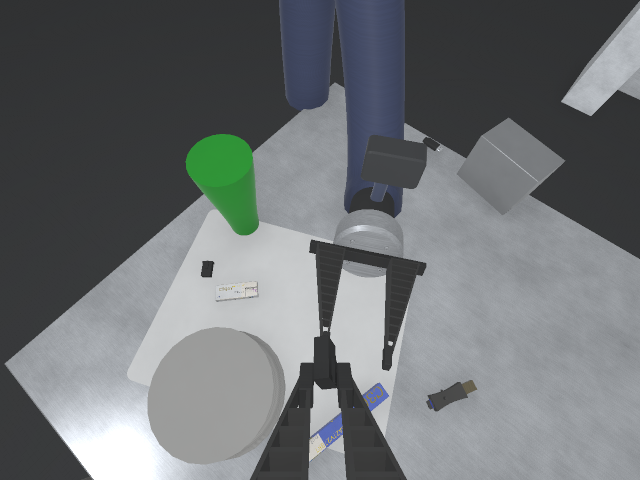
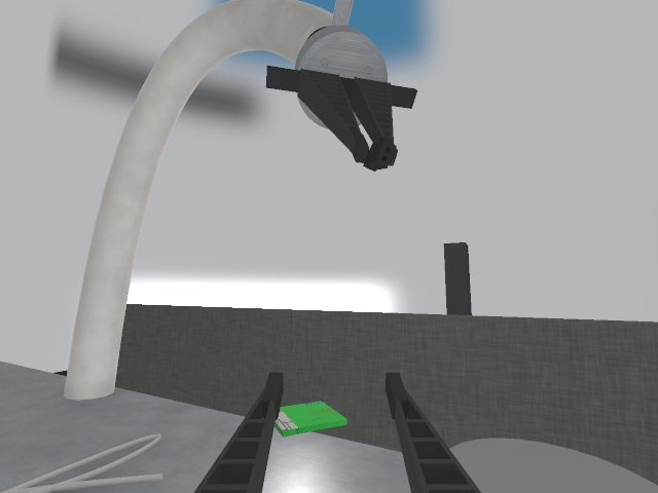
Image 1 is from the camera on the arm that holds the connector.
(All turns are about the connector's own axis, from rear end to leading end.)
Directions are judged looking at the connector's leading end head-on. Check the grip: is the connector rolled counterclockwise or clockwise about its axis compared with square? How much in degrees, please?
18 deg clockwise
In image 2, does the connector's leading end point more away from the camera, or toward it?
toward
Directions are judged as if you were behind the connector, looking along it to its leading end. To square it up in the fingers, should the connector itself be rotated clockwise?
yes
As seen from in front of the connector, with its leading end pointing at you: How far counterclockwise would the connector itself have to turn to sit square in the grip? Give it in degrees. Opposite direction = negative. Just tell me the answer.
18
